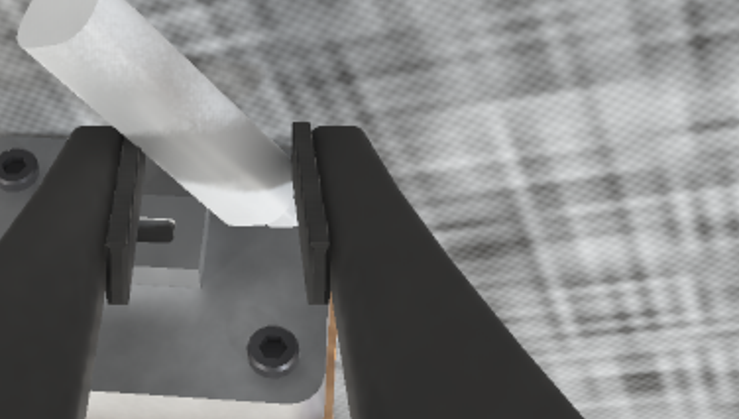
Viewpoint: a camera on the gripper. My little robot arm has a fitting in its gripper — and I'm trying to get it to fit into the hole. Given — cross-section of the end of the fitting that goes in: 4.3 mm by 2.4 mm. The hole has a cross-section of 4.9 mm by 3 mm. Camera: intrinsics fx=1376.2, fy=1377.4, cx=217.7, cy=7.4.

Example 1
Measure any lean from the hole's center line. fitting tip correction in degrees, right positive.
-32
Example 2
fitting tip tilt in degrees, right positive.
32
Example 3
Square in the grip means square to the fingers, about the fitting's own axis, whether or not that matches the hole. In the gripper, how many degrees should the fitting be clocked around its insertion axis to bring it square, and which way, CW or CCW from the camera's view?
21° CCW
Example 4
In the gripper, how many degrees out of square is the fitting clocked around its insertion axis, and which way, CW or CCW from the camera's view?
21° CW
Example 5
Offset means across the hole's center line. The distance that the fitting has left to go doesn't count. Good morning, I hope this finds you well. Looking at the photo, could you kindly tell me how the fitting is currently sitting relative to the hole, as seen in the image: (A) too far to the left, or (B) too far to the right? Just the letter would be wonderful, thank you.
B
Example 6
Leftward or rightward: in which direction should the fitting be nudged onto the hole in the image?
Leftward
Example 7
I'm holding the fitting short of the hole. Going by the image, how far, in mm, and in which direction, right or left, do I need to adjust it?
14.8 mm, left
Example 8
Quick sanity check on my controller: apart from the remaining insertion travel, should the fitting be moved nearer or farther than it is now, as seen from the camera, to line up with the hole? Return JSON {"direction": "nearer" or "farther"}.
{"direction": "farther"}
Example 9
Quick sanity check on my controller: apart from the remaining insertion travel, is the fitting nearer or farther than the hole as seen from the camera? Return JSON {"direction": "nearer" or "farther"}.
{"direction": "nearer"}
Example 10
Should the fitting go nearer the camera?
No
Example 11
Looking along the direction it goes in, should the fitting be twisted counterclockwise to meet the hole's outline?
Yes.
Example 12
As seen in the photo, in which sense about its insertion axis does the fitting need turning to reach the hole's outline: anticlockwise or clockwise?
anticlockwise
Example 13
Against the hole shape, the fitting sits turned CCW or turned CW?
CW
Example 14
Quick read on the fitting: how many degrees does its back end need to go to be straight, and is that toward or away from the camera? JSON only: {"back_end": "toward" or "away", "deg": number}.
{"back_end": "toward", "deg": 3}
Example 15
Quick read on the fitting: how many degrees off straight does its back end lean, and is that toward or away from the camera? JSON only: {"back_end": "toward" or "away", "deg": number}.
{"back_end": "away", "deg": 3}
